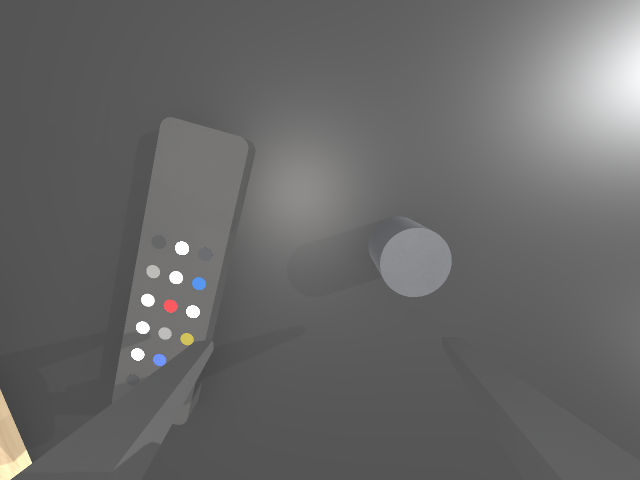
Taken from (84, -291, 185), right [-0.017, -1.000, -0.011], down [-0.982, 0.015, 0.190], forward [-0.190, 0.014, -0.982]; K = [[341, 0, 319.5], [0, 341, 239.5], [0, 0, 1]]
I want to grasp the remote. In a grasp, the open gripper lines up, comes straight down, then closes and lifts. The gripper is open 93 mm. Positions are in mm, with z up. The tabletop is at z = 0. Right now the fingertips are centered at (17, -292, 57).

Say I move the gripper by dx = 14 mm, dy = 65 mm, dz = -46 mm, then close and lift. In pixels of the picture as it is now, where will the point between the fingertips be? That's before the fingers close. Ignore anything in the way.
(204, 278)

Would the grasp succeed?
Yes.
